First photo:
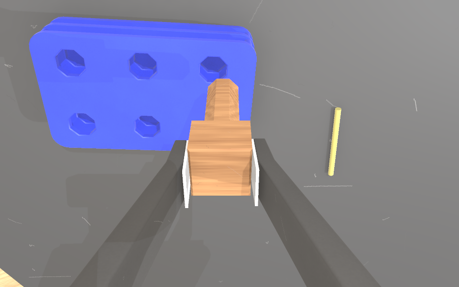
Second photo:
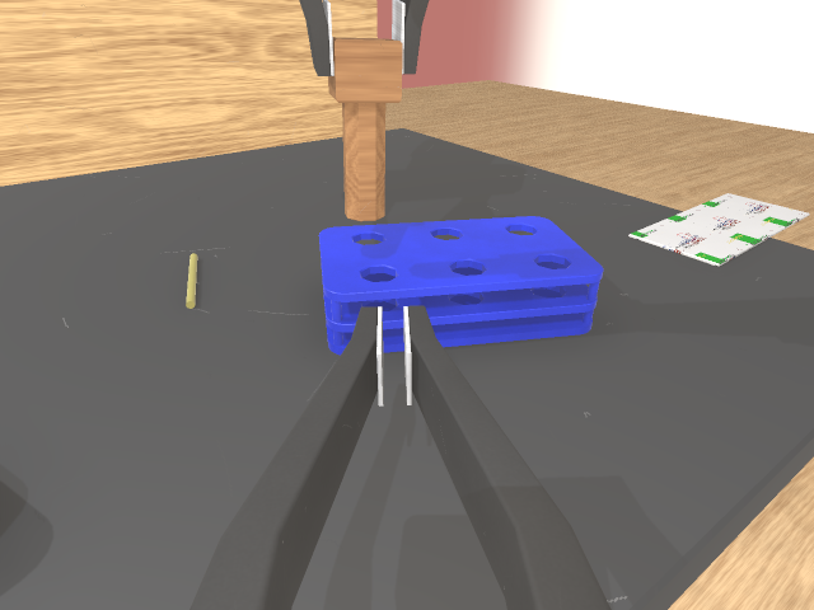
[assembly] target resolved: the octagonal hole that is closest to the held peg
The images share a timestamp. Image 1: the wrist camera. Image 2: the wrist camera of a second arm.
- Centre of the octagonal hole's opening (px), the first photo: (213, 70)
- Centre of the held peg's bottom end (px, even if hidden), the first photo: (223, 91)
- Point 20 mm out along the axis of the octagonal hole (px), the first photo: (212, 82)
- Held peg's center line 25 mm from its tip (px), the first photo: (222, 113)
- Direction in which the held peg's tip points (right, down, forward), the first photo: [0.00, -0.59, 0.81]
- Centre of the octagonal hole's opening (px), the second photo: (379, 273)
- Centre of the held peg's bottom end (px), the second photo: (364, 215)
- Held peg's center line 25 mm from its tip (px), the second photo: (364, 164)
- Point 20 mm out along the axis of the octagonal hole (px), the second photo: (378, 237)
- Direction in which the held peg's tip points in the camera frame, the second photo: [-0.03, 0.88, 0.47]
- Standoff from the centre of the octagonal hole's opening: 31.9 mm
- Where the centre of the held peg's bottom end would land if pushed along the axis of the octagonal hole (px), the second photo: (366, 273)
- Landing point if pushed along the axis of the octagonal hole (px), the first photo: (222, 71)
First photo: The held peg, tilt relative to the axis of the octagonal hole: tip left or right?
Right
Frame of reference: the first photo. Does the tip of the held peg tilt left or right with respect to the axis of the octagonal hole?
Right
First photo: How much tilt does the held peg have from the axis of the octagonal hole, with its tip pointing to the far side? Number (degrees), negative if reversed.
-2
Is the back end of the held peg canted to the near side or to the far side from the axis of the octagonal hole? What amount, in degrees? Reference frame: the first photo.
2 degrees to the far side
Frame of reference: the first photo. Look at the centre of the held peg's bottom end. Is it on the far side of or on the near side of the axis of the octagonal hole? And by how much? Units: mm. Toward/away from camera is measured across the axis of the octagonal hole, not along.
0.8 mm to the far side
